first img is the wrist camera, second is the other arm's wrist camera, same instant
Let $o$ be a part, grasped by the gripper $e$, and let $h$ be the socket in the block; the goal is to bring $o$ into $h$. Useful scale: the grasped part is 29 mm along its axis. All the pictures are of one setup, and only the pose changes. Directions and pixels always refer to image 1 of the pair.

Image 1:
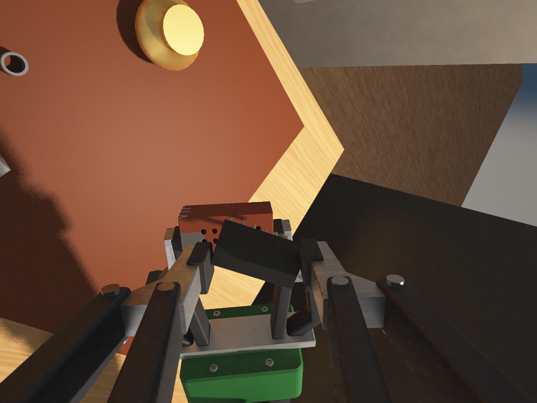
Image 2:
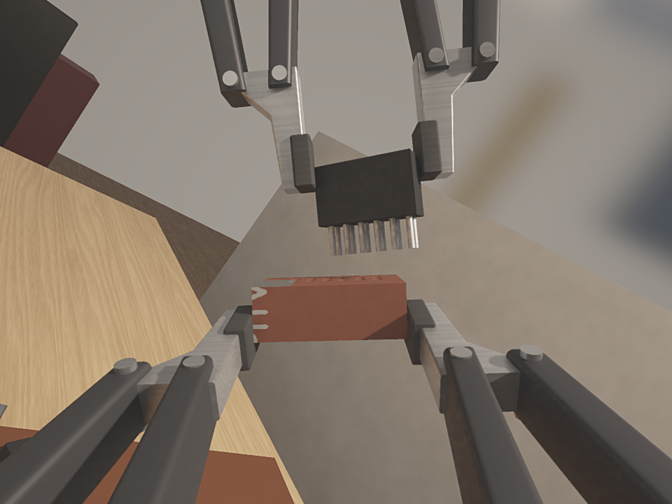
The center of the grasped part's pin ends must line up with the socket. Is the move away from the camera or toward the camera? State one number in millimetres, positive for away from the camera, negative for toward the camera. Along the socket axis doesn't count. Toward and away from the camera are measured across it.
+4
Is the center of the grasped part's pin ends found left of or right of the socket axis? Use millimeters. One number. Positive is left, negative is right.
-12
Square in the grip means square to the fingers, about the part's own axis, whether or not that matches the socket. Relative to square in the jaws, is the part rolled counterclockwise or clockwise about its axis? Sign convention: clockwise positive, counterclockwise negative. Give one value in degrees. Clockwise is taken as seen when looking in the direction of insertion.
+21
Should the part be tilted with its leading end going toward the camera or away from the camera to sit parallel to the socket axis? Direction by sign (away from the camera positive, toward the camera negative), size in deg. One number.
-3
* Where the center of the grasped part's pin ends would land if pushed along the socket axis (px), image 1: (256, 226)

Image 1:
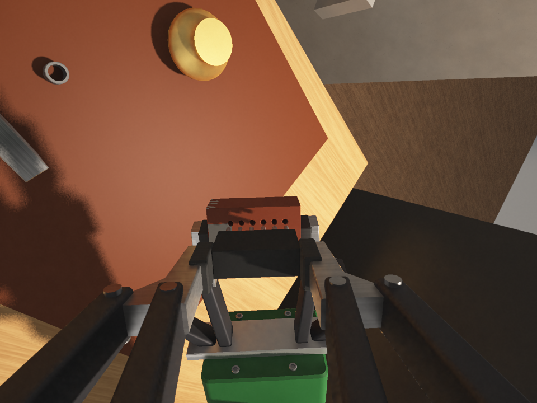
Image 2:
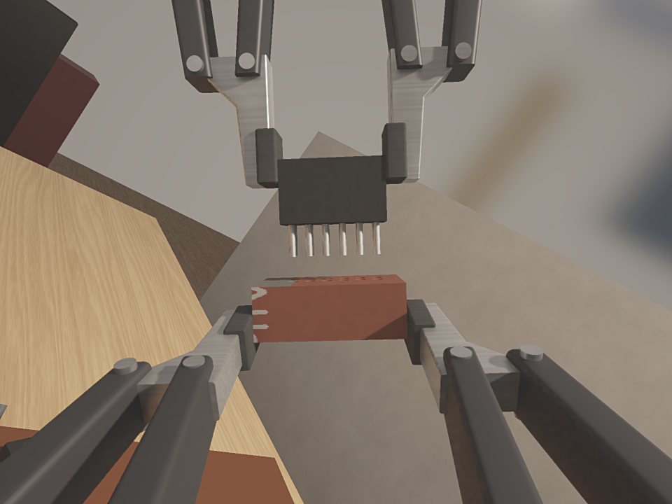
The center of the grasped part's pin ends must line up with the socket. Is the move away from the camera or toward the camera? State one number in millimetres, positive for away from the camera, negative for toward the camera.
0
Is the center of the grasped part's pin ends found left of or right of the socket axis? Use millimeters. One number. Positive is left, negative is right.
0
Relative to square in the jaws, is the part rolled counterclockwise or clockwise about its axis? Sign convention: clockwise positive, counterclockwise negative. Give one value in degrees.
0
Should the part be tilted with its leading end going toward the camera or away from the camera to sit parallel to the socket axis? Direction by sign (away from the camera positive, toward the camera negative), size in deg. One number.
0
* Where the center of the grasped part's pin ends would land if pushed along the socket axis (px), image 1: (257, 227)

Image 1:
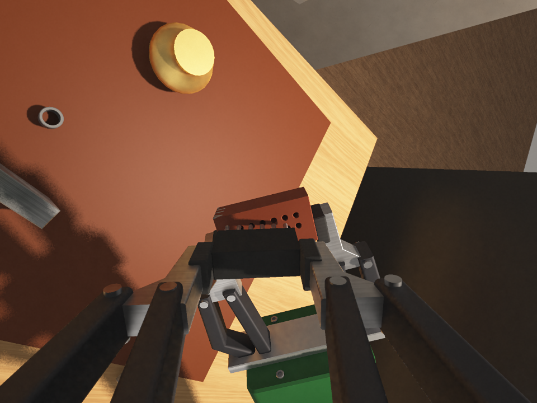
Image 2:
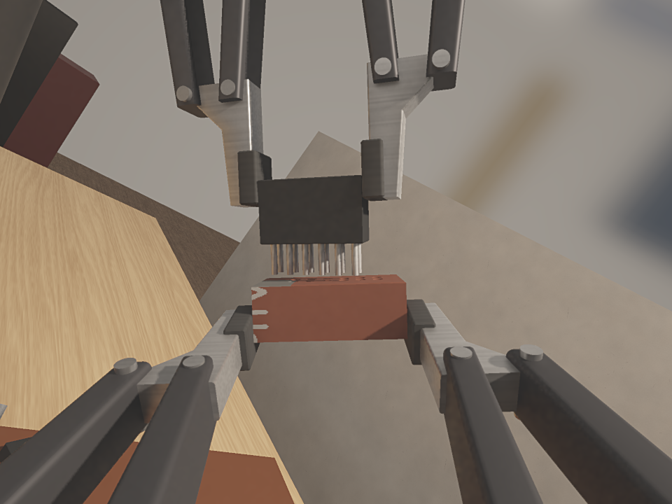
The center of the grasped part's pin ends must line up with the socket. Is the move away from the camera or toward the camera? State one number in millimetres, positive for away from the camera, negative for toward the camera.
-1
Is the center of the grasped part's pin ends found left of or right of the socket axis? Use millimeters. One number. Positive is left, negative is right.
+6
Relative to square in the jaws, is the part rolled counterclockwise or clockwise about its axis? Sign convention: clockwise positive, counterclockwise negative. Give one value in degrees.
0
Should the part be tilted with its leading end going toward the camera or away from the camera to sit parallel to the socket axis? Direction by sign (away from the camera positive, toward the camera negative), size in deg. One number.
+3
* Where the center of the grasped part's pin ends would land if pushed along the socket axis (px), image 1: (256, 229)

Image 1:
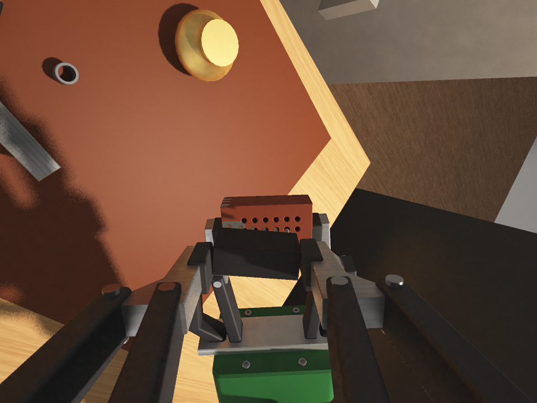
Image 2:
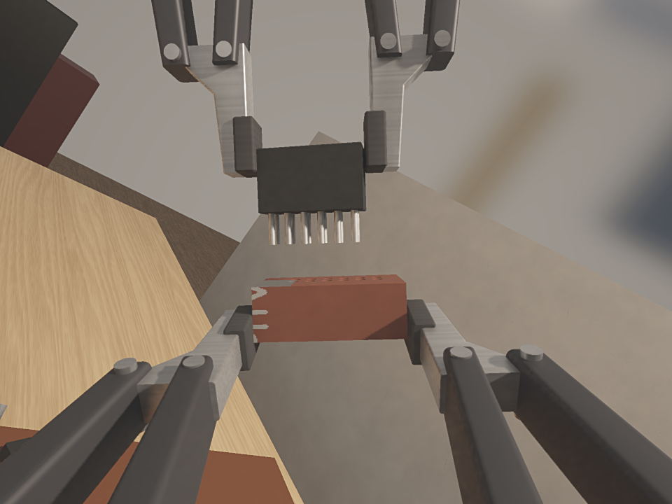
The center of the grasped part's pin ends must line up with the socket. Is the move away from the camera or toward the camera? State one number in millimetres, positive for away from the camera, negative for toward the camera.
0
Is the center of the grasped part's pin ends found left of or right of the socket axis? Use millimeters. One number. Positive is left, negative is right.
+6
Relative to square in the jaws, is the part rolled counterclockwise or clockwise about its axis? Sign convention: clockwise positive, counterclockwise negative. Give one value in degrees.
+7
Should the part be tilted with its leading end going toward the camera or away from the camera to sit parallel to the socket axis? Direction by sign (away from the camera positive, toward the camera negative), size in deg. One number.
0
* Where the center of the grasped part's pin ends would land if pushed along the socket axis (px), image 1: (257, 224)

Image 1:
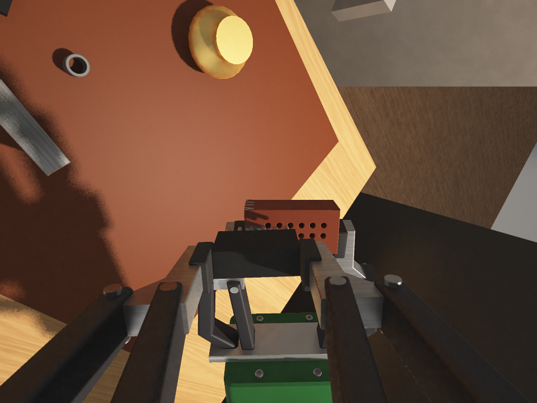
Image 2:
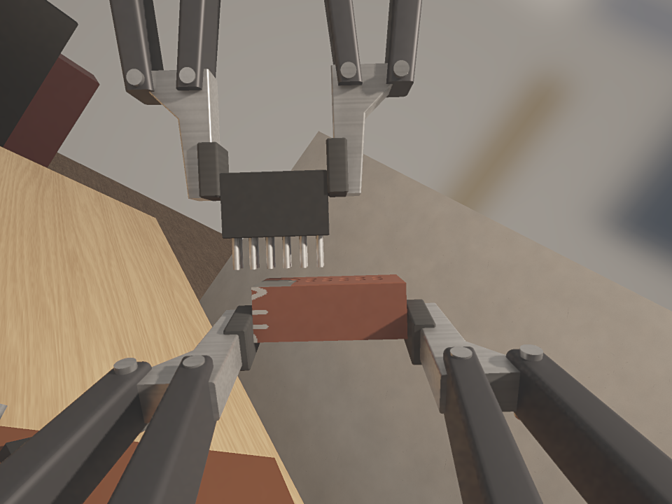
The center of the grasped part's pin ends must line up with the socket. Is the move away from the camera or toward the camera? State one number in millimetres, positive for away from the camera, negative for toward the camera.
+2
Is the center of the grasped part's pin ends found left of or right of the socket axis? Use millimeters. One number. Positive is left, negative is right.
+17
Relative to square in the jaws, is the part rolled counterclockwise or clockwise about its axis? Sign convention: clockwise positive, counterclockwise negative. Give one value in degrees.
0
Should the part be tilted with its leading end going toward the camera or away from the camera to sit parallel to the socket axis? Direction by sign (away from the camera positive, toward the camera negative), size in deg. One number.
0
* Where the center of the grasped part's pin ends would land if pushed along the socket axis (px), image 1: (257, 230)
